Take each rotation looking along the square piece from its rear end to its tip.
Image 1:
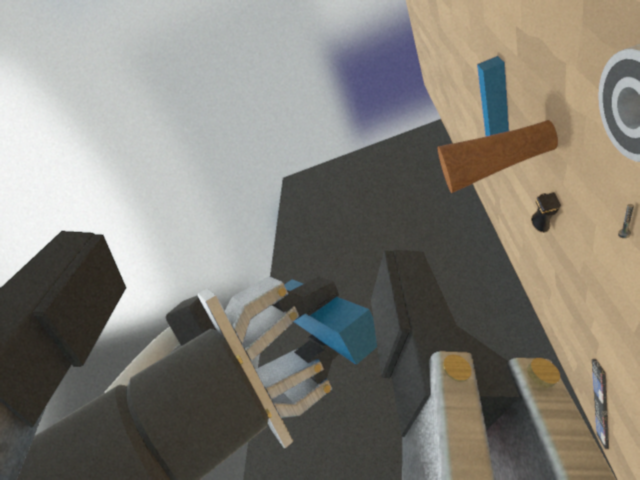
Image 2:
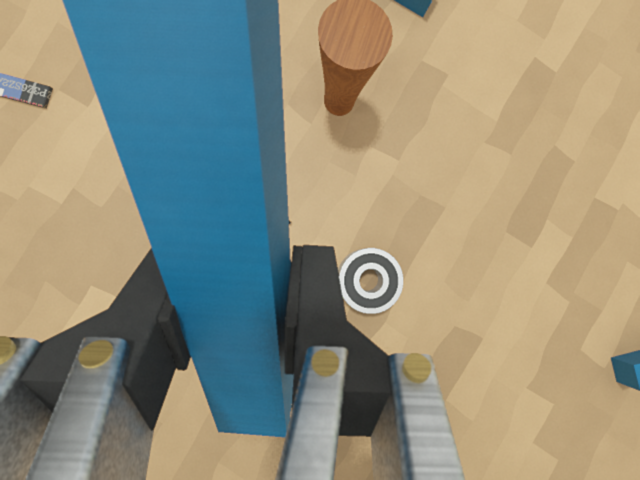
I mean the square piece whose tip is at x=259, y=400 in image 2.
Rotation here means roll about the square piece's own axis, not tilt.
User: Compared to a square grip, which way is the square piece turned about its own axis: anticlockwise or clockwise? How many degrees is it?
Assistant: clockwise, 4°
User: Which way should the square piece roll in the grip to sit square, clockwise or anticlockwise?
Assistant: anticlockwise
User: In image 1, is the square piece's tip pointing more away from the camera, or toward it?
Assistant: toward
